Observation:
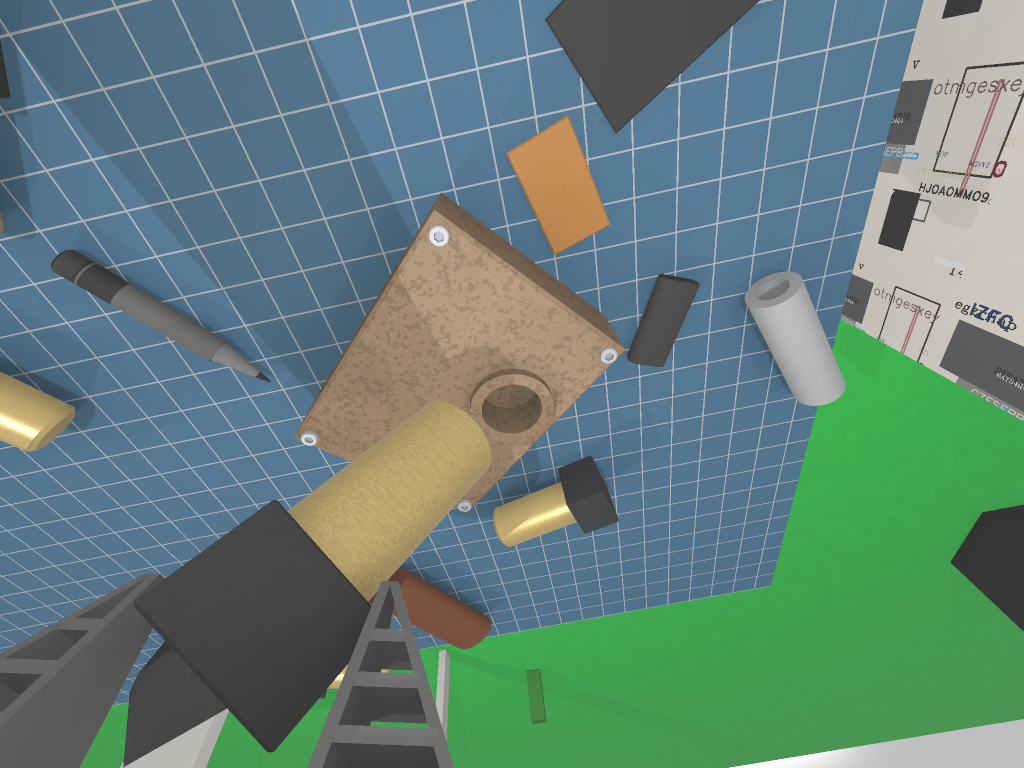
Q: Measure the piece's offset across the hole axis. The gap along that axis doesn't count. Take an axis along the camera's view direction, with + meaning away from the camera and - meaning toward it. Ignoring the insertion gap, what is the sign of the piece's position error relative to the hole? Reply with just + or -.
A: -
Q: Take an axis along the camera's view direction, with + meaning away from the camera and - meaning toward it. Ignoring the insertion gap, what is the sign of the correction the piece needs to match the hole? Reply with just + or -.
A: +
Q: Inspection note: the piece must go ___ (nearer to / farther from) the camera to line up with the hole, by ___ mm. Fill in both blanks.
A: Farther from, 30 mm
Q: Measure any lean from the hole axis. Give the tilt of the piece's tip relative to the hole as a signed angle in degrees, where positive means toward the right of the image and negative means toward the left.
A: +36°
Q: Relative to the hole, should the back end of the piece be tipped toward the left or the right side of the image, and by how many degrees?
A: Toward the right side, 36 degrees
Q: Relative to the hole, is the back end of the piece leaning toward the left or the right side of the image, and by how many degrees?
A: Toward the left side, 36 degrees
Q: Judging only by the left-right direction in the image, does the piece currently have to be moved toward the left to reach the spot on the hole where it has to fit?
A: No
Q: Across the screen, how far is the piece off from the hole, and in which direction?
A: 18 mm to the left
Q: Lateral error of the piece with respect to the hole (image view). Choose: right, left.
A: Left
